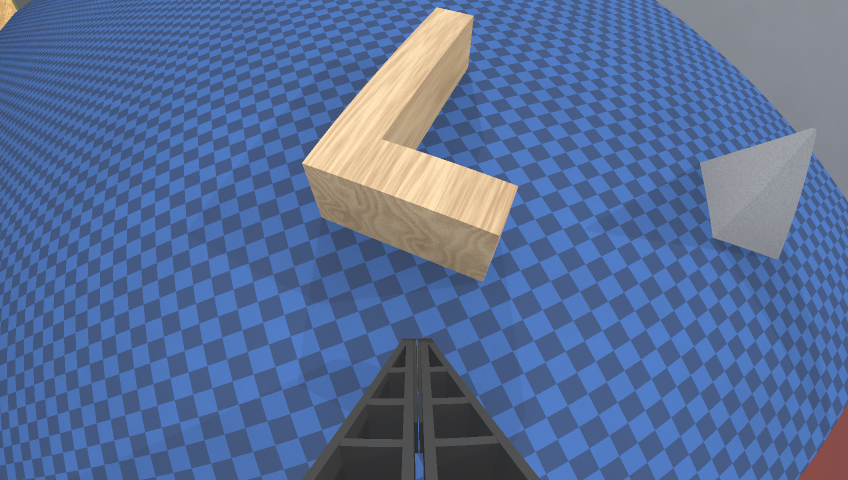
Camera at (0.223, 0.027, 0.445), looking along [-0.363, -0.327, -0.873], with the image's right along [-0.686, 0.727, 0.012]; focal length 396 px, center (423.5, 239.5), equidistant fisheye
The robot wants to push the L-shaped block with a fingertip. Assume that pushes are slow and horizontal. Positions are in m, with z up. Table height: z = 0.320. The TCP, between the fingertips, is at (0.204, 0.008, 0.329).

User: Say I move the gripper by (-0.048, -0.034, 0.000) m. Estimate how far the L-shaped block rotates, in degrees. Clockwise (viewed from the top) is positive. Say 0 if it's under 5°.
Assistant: -9
